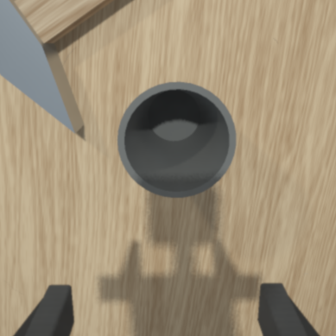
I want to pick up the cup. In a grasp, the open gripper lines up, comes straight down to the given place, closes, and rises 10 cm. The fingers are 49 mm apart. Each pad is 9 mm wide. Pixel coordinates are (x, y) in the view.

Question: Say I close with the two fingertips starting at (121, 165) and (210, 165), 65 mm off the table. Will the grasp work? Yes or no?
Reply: No
